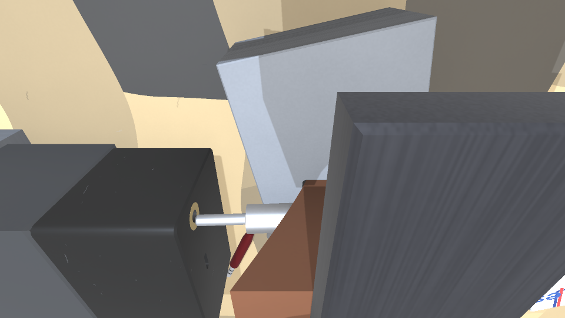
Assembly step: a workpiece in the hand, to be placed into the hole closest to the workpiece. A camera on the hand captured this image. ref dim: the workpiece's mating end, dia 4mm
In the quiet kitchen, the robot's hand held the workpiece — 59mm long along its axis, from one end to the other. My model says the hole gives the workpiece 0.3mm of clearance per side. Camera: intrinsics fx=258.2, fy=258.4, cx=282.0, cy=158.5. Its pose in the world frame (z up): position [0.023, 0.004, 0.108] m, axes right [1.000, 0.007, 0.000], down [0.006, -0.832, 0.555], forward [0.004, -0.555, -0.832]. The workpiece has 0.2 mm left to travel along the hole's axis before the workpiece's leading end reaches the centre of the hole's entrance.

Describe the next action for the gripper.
Shift the workpiece 1 mm up in the image and 1 mm toward the camera. Then push it straight in.
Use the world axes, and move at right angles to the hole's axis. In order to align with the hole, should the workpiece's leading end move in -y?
no
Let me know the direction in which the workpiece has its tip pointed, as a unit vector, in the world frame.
[-1.00, -0.01, 0.04]
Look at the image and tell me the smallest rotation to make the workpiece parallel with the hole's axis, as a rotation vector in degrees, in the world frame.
[0, -2, 0]
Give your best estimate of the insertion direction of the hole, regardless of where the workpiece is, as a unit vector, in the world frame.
[-1.00, -0.01, 0.00]
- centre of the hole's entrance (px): (194,216)
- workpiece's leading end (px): (196,220)
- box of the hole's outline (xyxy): [192, 209, 196, 222]
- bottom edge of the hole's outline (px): (194,222)
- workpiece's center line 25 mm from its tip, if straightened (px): (266,220)
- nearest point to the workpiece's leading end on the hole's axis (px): (195,216)
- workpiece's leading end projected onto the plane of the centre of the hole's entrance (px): (195,220)
